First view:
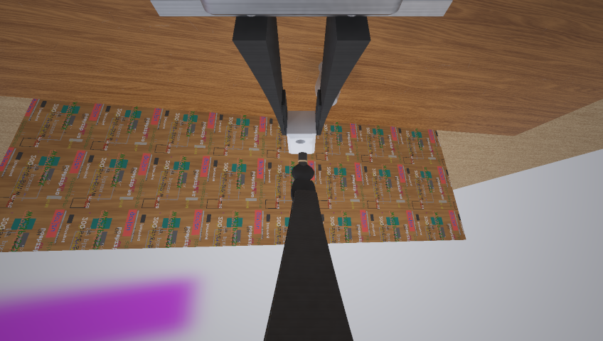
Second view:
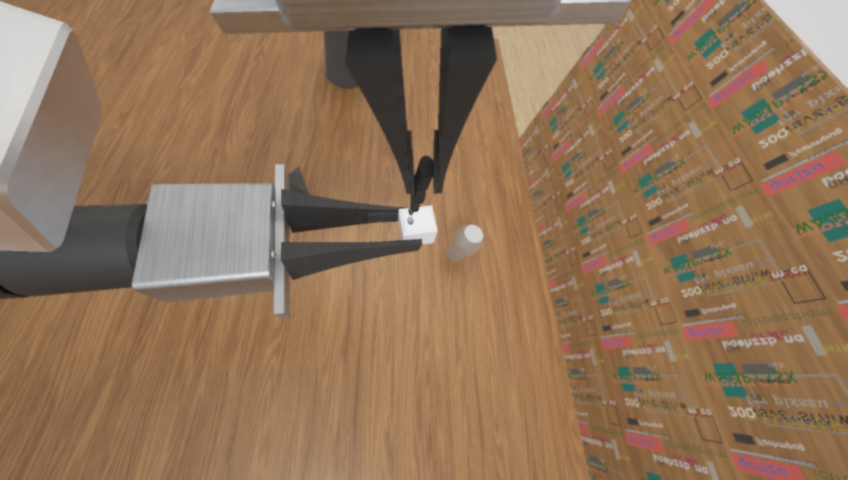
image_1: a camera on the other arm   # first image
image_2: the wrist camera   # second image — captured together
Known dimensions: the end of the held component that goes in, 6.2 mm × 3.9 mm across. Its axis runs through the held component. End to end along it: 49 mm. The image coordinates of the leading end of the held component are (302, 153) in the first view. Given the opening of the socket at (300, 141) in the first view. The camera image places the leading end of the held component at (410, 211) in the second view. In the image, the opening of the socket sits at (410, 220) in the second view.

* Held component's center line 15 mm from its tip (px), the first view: (302, 172)
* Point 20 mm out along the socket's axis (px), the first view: (300, 165)
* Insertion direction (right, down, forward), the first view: [0.00, -0.87, 0.48]
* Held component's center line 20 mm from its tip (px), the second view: (416, 196)
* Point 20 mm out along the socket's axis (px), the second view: (412, 206)
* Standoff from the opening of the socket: 10.1 mm
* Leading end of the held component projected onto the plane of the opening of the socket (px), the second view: (410, 218)
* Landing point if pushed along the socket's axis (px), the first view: (302, 141)

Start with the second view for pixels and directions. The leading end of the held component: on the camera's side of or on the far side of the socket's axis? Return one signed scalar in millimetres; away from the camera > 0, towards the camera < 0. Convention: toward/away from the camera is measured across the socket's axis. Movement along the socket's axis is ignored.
+1.5

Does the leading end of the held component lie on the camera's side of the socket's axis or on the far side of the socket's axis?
Far side

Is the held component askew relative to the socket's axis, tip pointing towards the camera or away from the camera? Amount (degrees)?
2° towards

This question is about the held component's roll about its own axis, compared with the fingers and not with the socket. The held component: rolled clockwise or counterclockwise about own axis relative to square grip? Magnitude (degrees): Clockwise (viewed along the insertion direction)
Unclear from this view: probably between 7° clockwise and 22° counterclockwise. I'd look again from closer, or from another side.

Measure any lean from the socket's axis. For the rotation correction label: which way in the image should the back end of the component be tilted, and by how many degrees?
Left, 6°

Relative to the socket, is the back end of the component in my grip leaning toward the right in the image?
Yes

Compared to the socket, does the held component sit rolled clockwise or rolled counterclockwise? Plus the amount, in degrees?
Hard to tell from this view: somewhere between 19° clockwise and 10° counterclockwise. I'd look again from closer, or from another side.

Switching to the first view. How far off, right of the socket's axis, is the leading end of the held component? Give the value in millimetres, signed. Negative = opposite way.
+1.5
